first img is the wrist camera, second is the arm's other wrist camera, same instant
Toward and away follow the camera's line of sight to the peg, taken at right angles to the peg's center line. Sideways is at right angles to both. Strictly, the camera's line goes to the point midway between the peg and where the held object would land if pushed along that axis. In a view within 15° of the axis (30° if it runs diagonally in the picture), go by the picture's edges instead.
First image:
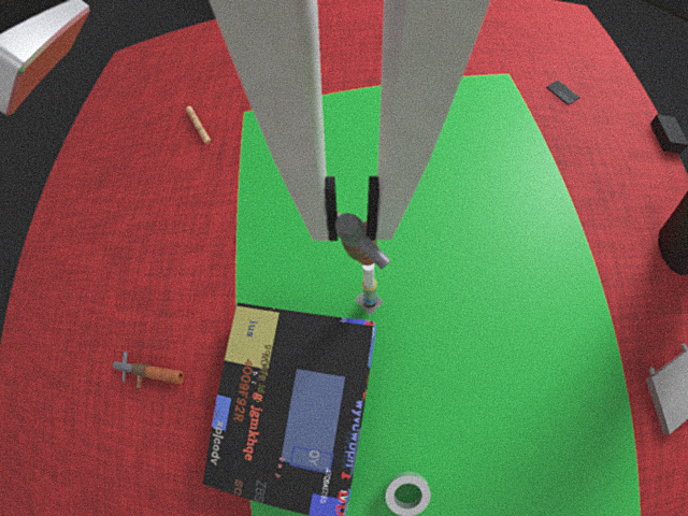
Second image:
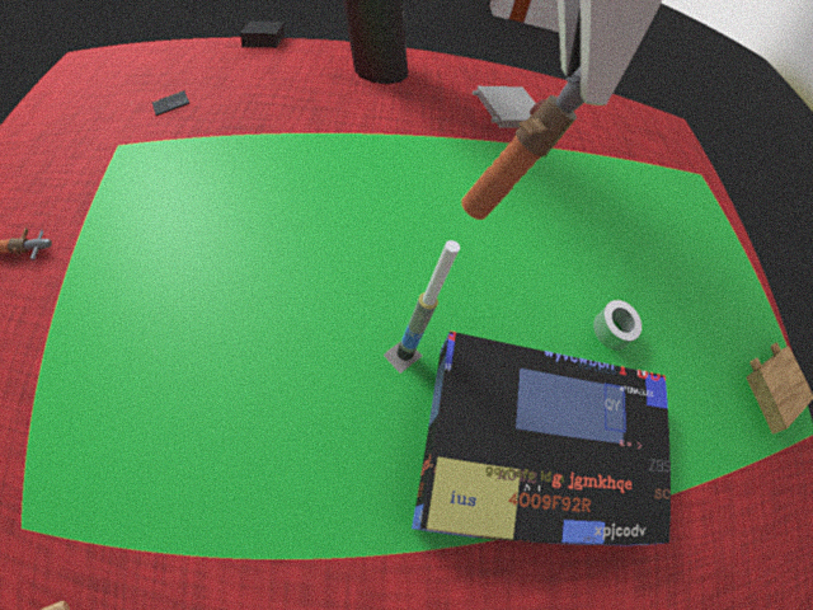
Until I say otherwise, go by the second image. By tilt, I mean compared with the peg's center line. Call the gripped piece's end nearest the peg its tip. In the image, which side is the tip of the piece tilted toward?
Left
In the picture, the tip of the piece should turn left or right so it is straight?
right
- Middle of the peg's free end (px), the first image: (368, 265)
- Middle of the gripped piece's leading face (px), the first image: (367, 254)
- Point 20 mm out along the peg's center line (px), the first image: (367, 251)
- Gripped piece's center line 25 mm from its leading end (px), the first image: (362, 247)
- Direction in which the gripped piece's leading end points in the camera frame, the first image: [0.11, 0.10, 0.99]
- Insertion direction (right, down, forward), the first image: [0.06, 0.32, 0.94]
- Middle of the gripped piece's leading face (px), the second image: (474, 208)
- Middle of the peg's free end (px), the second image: (452, 246)
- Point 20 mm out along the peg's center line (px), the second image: (469, 208)
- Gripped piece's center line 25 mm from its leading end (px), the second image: (517, 159)
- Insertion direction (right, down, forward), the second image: [-0.22, 0.55, 0.81]
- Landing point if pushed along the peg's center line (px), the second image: (456, 247)
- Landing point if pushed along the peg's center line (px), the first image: (368, 267)
